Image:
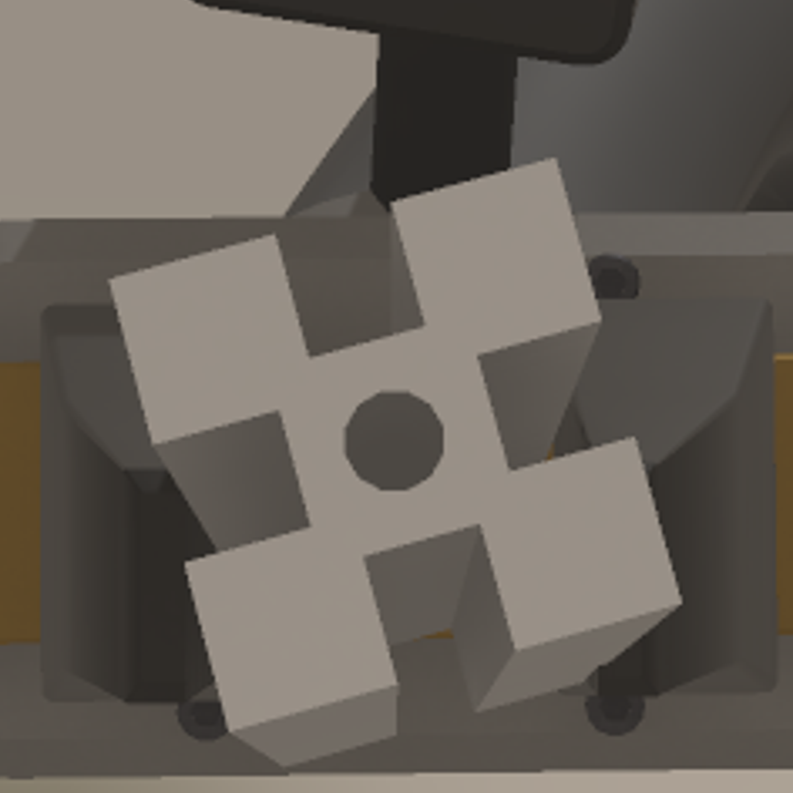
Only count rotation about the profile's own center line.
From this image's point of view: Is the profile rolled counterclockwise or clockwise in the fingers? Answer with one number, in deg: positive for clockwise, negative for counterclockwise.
-15

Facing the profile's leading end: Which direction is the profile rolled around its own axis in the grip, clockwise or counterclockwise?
counterclockwise

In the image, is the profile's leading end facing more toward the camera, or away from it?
toward
